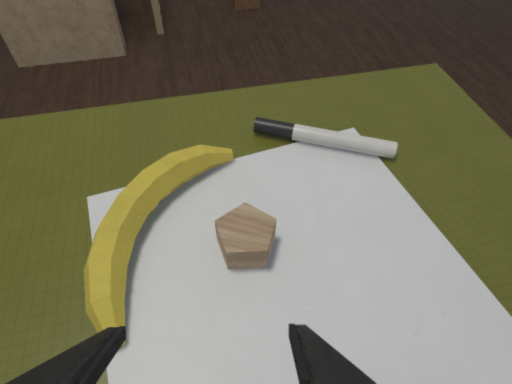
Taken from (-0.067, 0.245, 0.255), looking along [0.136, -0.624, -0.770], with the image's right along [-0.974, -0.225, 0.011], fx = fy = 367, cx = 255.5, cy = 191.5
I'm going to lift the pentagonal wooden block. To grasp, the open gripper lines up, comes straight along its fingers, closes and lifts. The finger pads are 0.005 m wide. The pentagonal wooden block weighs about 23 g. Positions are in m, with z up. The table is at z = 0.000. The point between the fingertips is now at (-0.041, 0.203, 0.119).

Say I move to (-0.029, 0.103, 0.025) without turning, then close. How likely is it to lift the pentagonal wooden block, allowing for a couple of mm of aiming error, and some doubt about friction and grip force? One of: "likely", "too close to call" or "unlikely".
too close to call

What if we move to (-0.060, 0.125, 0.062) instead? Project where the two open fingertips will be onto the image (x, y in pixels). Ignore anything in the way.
(236, 245) and (333, 244)

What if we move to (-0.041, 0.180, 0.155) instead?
(129, 223) and (309, 221)

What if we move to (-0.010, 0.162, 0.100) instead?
(113, 247) and (235, 246)

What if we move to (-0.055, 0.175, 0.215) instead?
(127, 53) and (413, 53)
